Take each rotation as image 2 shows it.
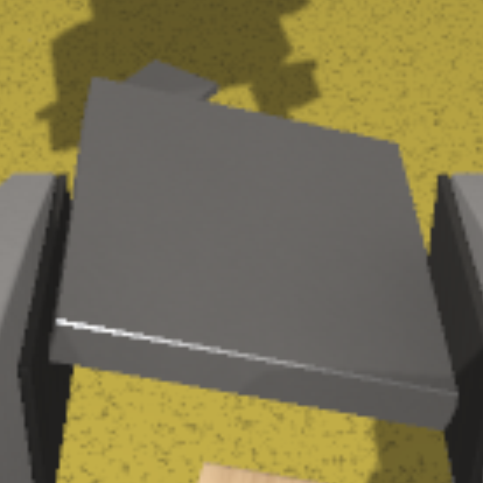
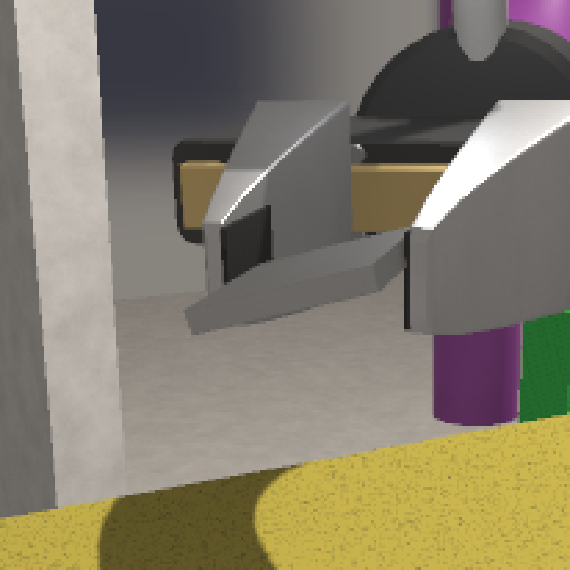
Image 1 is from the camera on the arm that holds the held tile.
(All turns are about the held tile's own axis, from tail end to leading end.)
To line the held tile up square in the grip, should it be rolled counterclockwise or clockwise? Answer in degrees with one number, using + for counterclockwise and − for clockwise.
-14.9
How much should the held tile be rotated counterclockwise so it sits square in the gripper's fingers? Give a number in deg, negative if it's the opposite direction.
-14.9
